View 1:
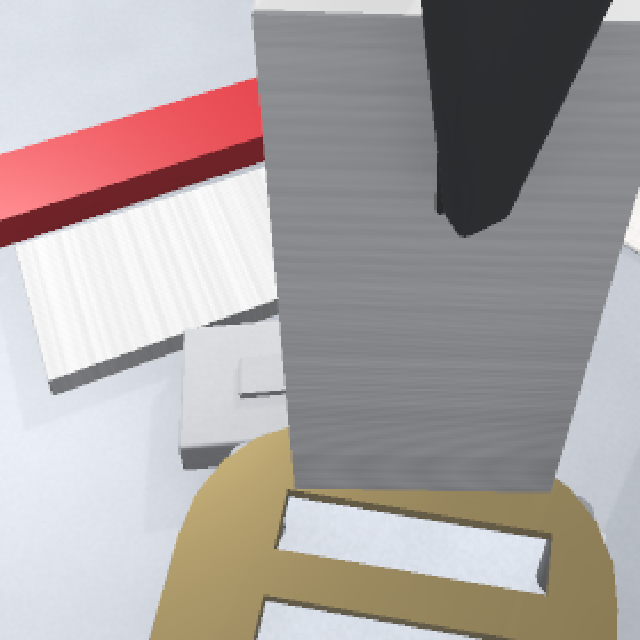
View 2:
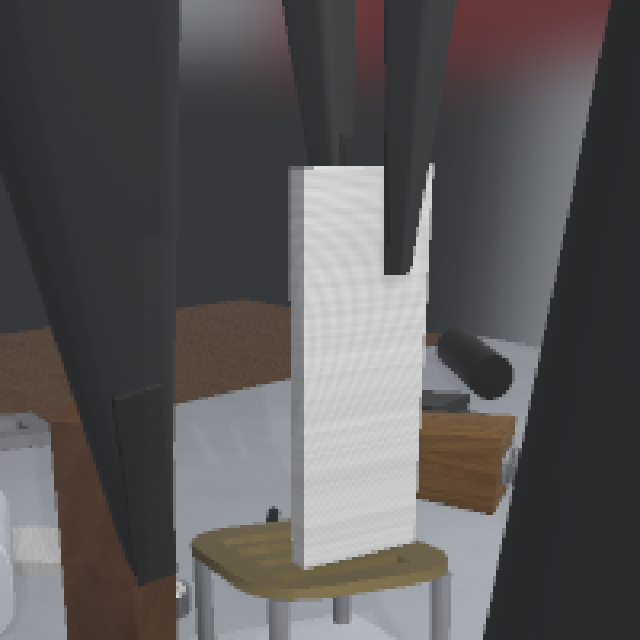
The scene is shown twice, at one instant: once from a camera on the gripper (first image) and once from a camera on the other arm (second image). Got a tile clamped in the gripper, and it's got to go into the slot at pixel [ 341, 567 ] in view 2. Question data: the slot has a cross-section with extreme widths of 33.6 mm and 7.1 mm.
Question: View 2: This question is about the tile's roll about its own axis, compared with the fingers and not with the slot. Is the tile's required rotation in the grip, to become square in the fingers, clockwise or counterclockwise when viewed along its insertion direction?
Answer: Counterclockwise

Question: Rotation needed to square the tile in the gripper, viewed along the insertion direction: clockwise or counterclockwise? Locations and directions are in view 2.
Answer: Counterclockwise

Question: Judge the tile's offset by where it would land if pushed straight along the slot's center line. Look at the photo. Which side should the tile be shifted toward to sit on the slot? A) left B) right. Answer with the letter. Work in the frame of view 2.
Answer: A

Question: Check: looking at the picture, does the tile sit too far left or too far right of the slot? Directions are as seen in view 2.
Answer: Too far right

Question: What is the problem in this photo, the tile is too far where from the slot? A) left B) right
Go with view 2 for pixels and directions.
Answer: B

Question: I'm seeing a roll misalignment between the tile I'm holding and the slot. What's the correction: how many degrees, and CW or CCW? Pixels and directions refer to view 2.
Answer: 9° CW

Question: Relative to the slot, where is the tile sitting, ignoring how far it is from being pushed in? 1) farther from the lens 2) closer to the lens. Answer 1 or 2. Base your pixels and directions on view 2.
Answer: 2

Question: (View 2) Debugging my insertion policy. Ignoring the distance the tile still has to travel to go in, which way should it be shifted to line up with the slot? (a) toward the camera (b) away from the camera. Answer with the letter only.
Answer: b

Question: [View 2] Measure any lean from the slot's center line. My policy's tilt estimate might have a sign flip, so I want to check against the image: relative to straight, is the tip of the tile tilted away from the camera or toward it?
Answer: The tip is tilted away from the camera.
